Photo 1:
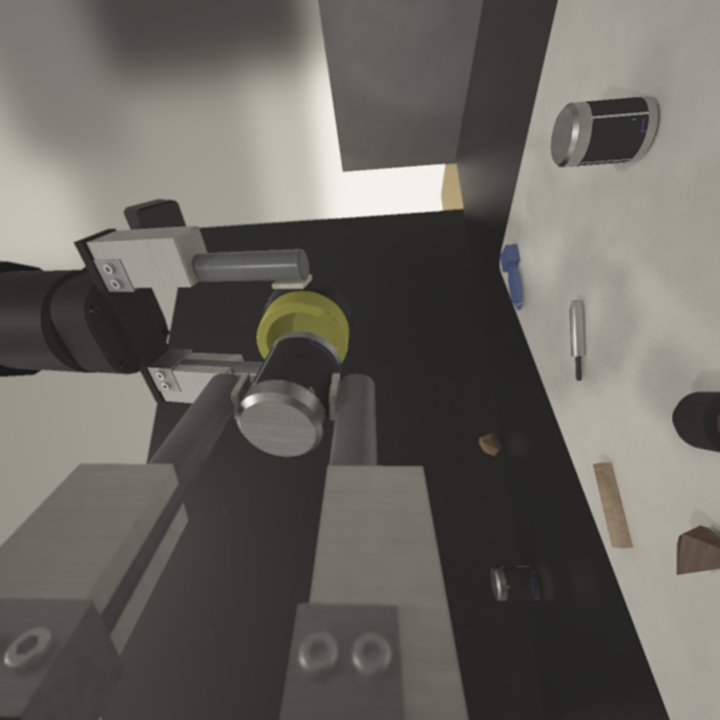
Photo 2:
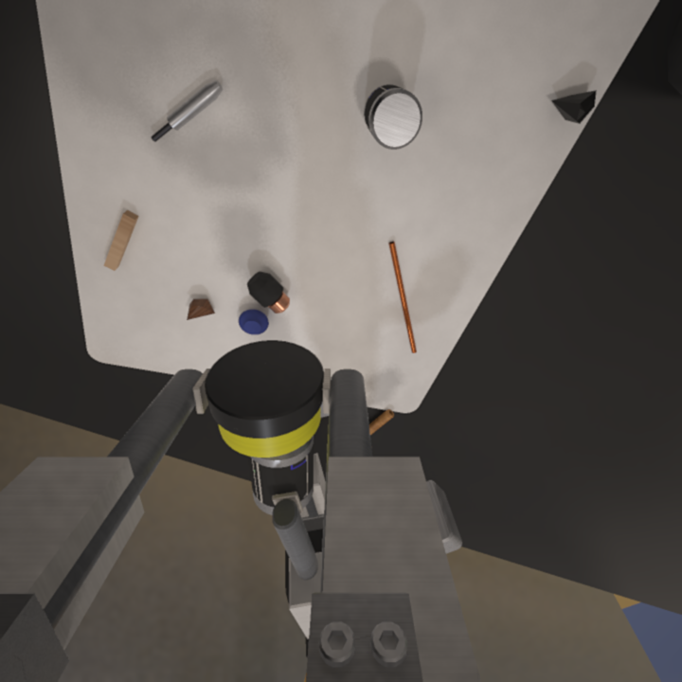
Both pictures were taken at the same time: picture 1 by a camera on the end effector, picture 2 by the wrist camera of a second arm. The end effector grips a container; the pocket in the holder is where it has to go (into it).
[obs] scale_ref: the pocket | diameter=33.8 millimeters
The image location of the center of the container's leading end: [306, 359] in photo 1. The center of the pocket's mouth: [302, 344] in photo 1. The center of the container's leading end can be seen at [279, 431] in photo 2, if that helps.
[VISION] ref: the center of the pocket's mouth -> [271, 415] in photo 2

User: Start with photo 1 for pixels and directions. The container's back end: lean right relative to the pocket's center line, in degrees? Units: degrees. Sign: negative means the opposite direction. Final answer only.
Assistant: -5
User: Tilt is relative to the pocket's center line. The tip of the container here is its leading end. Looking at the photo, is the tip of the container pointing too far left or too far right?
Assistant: It's pointing too far right.
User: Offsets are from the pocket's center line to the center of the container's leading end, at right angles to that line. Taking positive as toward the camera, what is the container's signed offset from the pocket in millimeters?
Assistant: +3.6 mm
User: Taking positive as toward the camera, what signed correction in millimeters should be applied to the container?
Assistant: -3.6 mm
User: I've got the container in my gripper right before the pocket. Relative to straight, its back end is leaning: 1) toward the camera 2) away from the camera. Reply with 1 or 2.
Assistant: 2
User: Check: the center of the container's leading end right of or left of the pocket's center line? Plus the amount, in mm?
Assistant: Right, 3.7 mm
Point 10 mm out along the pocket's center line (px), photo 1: [298, 356]
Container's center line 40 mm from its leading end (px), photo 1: [279, 424]
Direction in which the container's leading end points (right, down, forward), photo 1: [0.13, -0.58, 0.80]
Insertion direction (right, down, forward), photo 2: [0.02, -0.80, -0.60]
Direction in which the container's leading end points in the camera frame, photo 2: [0.03, -0.86, -0.51]
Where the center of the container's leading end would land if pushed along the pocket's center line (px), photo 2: [276, 407]
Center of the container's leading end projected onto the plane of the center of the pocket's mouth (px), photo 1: [311, 340]
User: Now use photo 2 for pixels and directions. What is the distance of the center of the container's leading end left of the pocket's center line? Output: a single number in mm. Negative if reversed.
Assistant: -2.9
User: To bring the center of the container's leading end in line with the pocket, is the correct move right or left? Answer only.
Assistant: Left
